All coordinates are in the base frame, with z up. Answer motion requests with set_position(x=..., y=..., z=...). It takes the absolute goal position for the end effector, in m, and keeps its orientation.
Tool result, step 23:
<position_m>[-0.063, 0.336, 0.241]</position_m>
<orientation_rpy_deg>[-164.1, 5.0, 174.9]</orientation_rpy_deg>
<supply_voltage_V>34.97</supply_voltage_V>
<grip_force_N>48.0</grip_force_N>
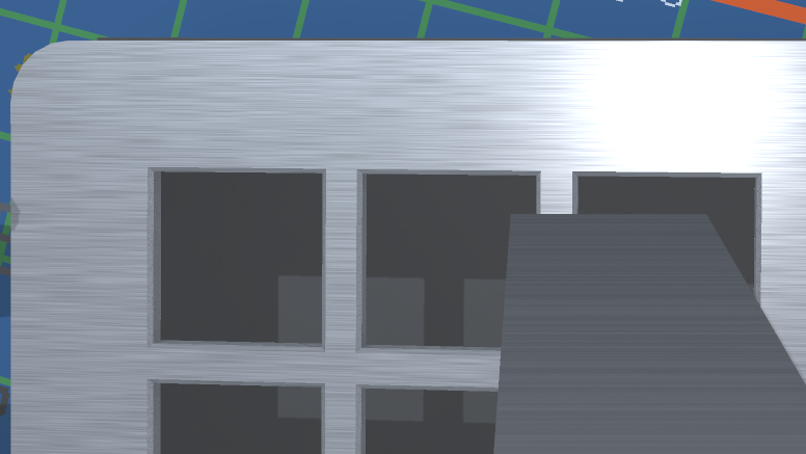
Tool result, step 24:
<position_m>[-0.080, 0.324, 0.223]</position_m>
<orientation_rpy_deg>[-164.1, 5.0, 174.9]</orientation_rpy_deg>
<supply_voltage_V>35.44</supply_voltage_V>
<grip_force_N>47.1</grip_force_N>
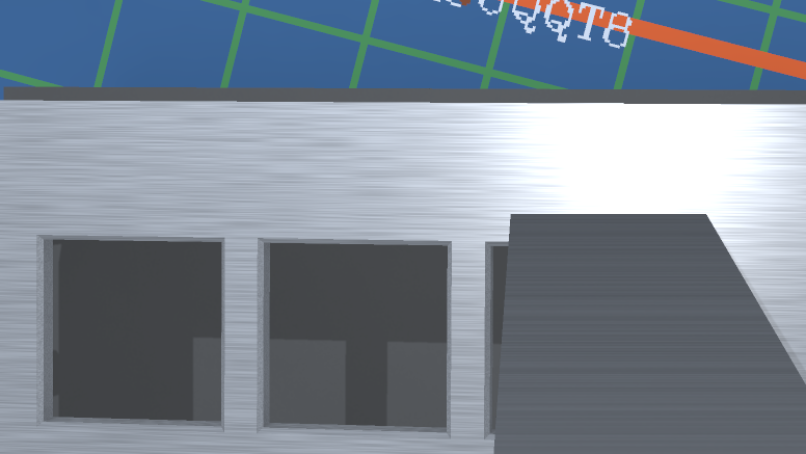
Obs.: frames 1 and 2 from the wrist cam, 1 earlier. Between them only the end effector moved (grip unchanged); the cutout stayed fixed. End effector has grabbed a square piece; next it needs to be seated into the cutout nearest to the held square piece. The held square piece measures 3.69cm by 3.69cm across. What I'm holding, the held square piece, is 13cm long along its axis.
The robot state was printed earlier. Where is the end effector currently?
[-0.080, 0.324, 0.223]
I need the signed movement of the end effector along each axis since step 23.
[-0.017, -0.012, -0.018]
